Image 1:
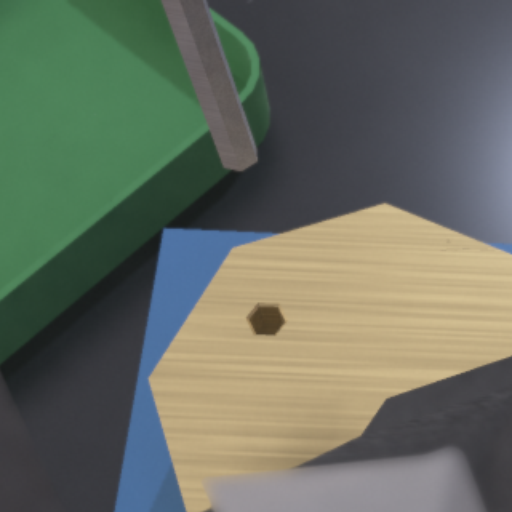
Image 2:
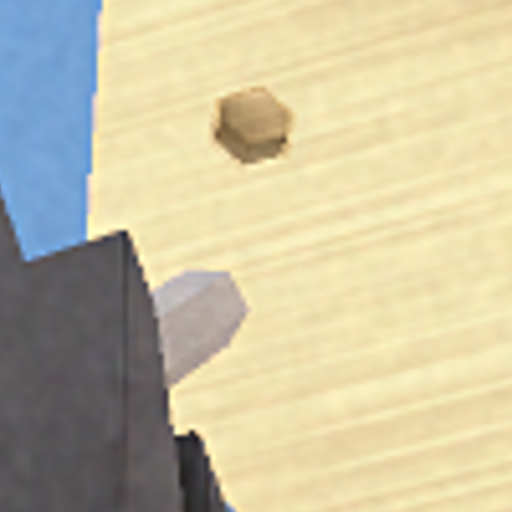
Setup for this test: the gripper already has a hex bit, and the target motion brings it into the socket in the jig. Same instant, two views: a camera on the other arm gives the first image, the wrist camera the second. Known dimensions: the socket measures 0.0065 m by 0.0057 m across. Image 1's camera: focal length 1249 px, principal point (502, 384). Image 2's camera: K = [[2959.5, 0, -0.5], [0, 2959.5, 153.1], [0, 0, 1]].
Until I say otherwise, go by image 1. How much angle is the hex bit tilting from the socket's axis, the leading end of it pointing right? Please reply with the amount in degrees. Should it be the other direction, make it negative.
4
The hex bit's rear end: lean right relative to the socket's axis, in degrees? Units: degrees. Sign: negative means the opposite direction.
-4
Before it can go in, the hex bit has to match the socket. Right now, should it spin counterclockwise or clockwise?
counterclockwise
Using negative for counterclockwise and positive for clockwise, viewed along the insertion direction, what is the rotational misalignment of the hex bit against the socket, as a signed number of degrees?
+18°
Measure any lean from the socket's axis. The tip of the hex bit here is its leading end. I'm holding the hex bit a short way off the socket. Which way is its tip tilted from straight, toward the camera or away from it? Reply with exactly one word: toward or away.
toward
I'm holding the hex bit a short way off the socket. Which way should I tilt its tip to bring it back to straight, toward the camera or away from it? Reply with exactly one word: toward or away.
away
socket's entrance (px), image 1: (266, 319)
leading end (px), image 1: (240, 159)
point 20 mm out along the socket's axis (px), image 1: (250, 260)
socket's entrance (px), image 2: (252, 129)
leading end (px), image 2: (209, 306)
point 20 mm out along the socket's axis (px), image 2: (223, 199)
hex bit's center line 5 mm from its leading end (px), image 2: (186, 321)
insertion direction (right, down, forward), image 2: [0.19, -0.27, 0.95]
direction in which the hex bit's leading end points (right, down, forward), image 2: [0.35, -0.15, 0.92]
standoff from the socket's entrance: 47.7 mm
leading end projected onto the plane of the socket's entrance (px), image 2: (281, 118)
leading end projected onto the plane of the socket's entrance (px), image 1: (281, 318)
